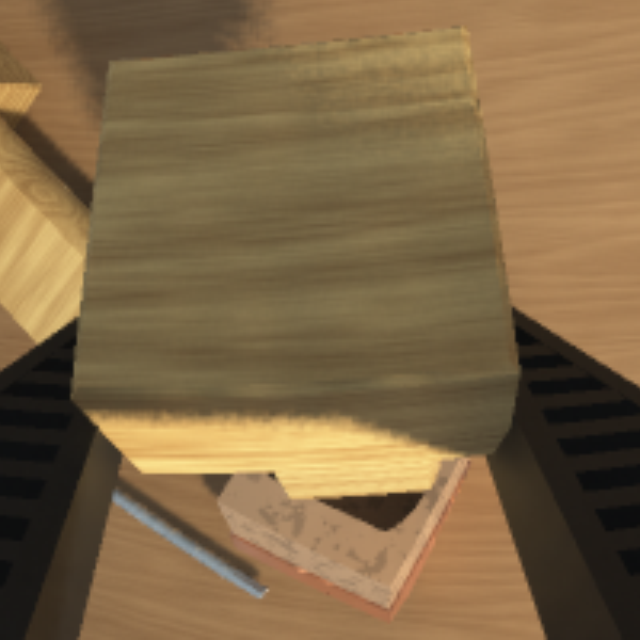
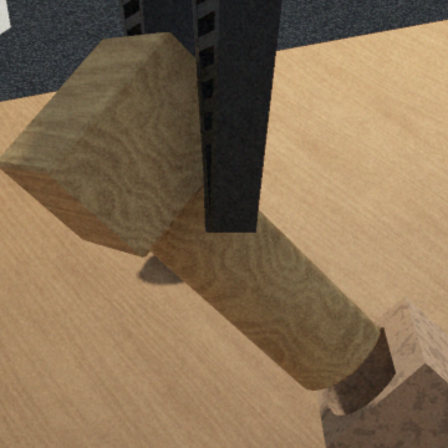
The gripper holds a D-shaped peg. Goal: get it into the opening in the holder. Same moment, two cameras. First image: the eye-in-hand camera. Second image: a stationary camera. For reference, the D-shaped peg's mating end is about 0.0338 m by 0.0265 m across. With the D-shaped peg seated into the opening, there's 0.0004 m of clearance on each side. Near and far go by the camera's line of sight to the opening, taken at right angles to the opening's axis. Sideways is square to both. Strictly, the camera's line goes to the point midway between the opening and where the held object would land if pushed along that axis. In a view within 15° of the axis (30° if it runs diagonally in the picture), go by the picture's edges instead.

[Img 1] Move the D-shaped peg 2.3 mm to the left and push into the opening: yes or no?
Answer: No. Tilt the D-shaped peg's rear end 3 degrees to the right and 2 degrees away from the viewer, pivoting on its tip. Roll it 30 degrees clockwise, as seen from its rear end. Then make that move, and guide it straight in.
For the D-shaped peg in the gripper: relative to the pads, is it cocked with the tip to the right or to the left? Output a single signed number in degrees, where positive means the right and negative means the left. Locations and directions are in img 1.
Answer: 8
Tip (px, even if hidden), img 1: x=358, y=453
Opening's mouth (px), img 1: x=348, y=465
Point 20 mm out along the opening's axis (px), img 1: x=345, y=436
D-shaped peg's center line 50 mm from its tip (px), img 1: x=335, y=372
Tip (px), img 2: x=341, y=348
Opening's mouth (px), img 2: x=366, y=369
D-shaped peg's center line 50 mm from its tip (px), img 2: x=230, y=243
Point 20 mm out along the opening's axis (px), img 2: x=321, y=331
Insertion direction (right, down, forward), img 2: [0.65, 0.56, 0.52]
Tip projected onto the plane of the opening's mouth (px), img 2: x=363, y=367
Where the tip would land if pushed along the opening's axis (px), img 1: x=359, y=467
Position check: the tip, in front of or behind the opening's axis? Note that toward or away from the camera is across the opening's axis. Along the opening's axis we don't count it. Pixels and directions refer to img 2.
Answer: Behind
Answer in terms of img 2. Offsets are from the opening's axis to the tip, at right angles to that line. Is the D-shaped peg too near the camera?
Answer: No
